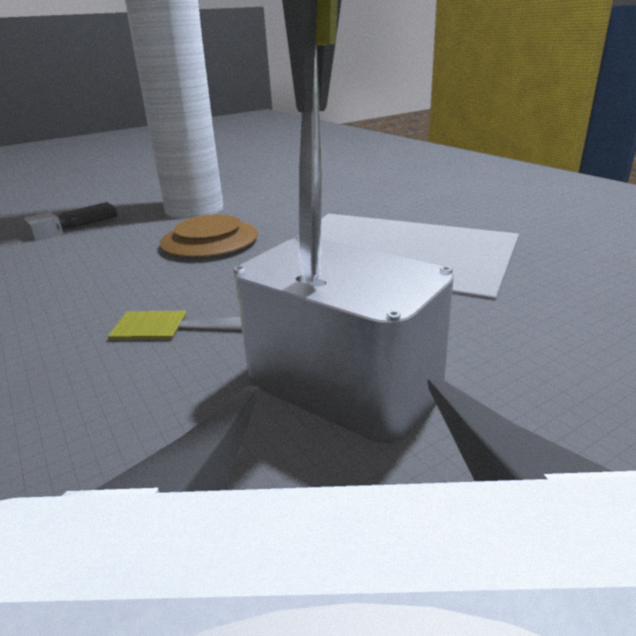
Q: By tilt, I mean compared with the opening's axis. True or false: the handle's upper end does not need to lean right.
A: true
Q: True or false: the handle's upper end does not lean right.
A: false
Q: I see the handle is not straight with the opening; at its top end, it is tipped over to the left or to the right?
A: It is tipped to the right.
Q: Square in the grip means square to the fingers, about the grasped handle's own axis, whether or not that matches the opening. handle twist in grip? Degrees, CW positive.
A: +23°
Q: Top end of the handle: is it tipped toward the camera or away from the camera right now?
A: away
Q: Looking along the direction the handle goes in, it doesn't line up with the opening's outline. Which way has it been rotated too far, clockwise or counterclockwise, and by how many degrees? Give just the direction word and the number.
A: clockwise 23
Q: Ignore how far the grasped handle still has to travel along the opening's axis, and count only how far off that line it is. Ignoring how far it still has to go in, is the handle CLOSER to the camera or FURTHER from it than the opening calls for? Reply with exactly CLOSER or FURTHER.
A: CLOSER
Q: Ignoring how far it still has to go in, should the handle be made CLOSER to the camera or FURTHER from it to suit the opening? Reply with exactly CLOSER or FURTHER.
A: FURTHER
